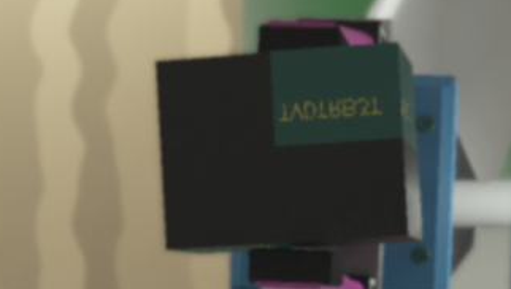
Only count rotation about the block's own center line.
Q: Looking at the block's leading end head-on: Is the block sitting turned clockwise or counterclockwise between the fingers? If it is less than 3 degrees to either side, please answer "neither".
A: Counterclockwise
